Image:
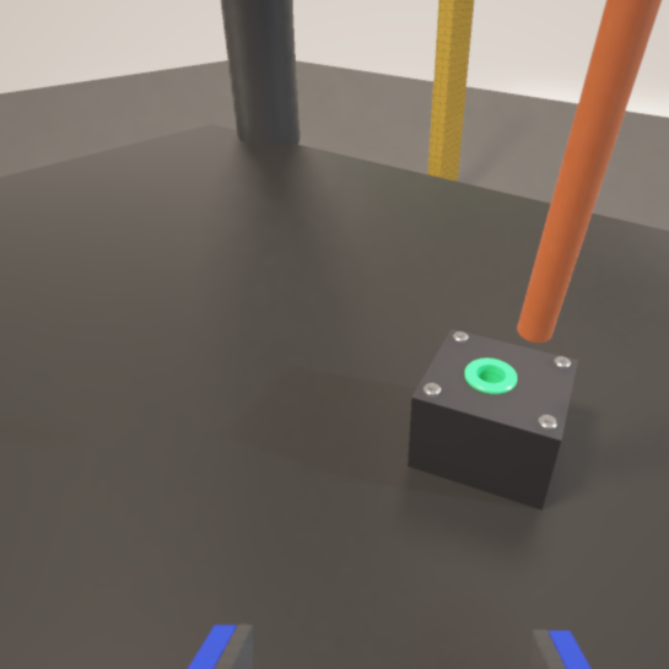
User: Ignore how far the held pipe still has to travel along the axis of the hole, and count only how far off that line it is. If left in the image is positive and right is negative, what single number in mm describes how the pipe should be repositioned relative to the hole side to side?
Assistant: +10.9 mm
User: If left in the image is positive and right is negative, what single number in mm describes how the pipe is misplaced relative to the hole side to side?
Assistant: -10.9 mm
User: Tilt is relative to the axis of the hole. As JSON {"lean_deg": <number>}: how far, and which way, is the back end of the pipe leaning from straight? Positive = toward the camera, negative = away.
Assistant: {"lean_deg": 5}
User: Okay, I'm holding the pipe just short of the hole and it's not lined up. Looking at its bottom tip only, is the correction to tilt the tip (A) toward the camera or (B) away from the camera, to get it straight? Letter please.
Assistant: A
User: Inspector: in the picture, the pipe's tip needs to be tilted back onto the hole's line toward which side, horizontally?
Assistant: Right
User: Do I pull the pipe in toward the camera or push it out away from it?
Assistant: Push it out away from the camera, 27.6 mm.
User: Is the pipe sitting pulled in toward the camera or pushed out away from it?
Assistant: Pulled in toward the camera, 27.6 mm.
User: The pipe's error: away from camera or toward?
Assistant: Toward the camera.
